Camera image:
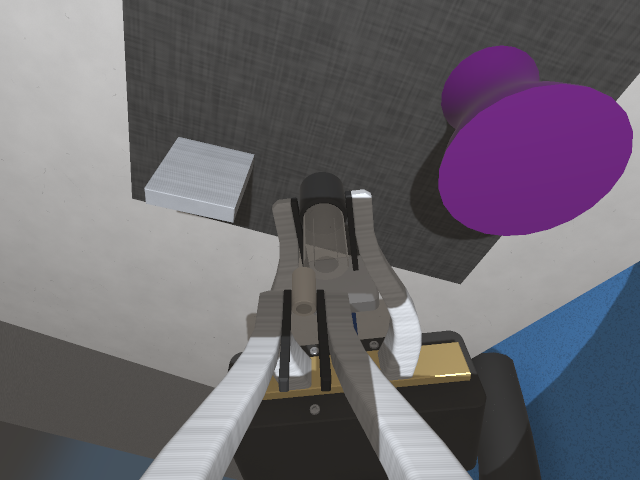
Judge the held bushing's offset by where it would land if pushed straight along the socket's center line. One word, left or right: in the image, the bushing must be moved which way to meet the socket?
right
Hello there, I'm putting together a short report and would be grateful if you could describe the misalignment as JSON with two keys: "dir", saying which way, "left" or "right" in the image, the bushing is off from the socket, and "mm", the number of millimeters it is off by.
{"dir": "left", "mm": 7.7}
